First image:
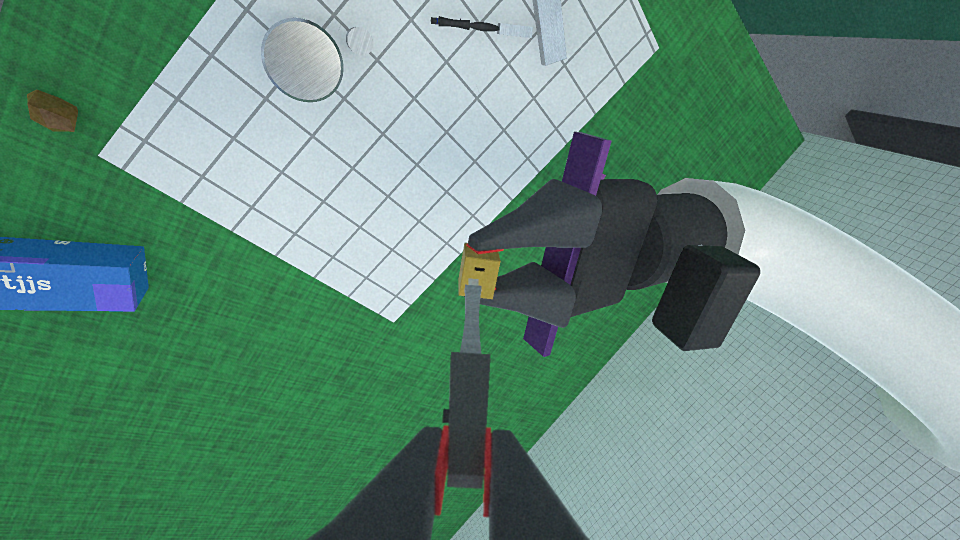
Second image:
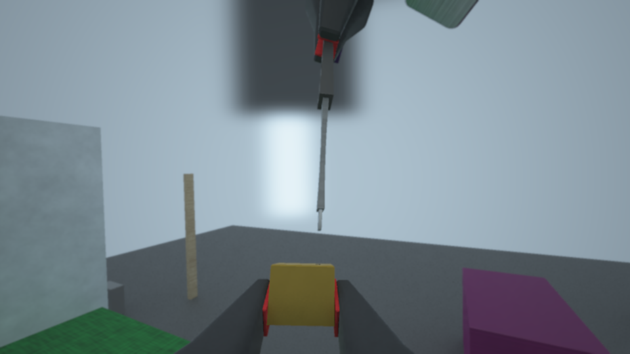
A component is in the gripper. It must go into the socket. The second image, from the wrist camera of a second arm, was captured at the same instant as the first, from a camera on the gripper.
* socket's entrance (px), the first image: (479, 269)
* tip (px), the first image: (473, 280)
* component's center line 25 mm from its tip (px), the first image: (472, 311)
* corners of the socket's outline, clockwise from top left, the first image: (474, 267), (485, 268), (484, 271), (474, 270)
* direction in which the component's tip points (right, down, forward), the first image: [-0.01, -0.41, 0.91]
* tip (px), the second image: (319, 230)
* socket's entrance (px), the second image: (317, 264)
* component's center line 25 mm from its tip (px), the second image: (322, 163)
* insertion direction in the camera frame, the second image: [-0.02, 0.96, -0.28]
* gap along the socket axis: 11.1 mm
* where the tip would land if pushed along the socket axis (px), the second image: (318, 264)
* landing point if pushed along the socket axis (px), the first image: (472, 267)
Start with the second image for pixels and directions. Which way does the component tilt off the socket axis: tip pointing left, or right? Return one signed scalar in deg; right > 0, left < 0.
-1
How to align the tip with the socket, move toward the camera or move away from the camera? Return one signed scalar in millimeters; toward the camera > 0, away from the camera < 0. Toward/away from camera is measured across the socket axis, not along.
+3.1
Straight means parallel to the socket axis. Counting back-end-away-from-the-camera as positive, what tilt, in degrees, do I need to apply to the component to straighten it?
-3 degrees
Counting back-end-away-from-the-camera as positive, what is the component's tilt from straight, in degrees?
3 degrees
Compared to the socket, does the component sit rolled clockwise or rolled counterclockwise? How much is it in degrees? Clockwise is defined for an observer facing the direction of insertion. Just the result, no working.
counterclockwise, 5°
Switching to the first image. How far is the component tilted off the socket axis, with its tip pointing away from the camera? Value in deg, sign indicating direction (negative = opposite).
+2
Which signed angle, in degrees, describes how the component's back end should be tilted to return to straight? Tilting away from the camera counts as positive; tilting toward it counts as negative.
+2°
